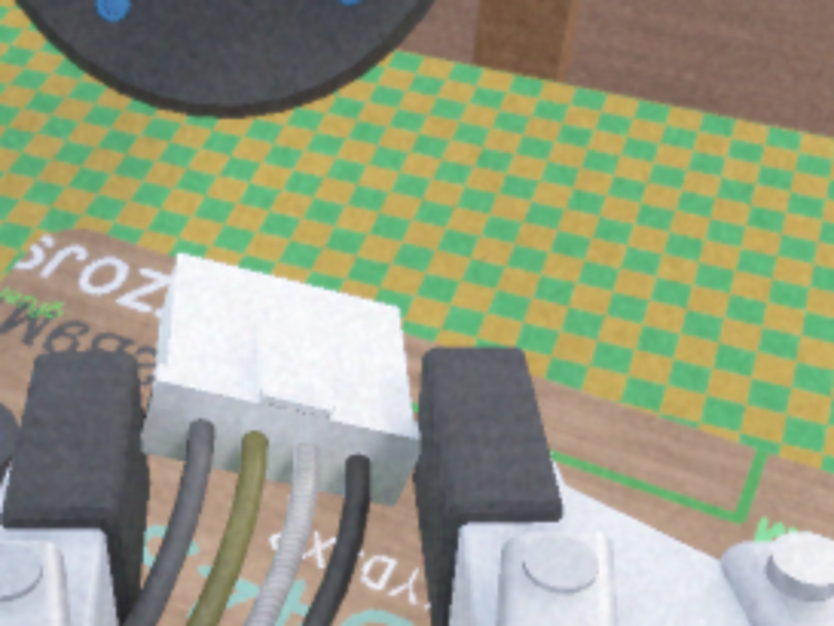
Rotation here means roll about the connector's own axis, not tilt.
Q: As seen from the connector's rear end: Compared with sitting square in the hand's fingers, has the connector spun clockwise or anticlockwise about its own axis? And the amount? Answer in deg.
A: clockwise, 17.1 deg
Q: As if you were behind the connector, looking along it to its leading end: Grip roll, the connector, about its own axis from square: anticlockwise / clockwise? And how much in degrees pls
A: clockwise, 17.1 deg
